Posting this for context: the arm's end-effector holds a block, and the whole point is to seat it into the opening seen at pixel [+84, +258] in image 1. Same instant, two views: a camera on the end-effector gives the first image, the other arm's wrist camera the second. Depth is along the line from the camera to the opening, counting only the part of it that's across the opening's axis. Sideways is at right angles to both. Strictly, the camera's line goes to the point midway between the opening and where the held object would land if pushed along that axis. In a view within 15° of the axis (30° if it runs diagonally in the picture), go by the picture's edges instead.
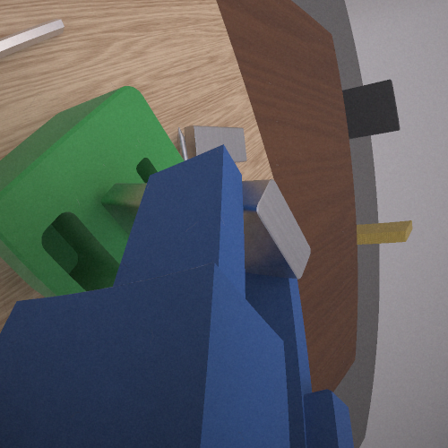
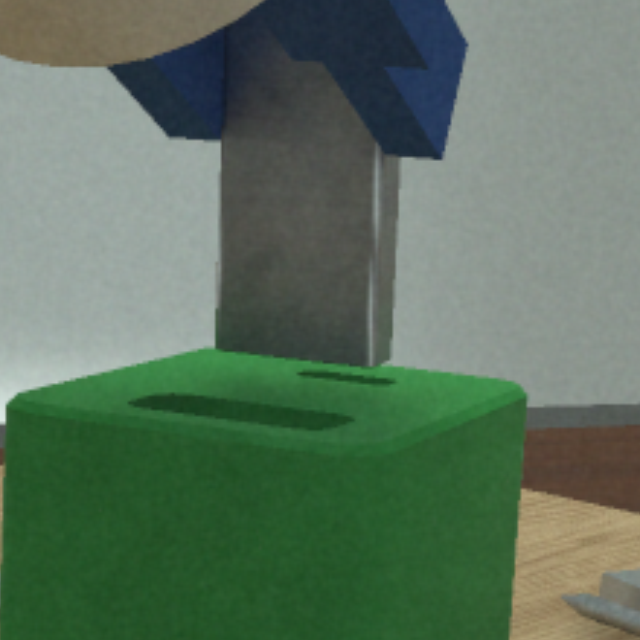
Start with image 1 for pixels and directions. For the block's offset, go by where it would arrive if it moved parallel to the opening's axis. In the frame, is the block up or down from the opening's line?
It's up from the line in the frame.
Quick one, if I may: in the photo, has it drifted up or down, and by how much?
Up, 15.9 mm
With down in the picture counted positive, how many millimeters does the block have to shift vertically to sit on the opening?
15.9 mm
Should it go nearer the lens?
Yes
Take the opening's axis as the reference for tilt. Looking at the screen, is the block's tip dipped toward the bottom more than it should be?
No
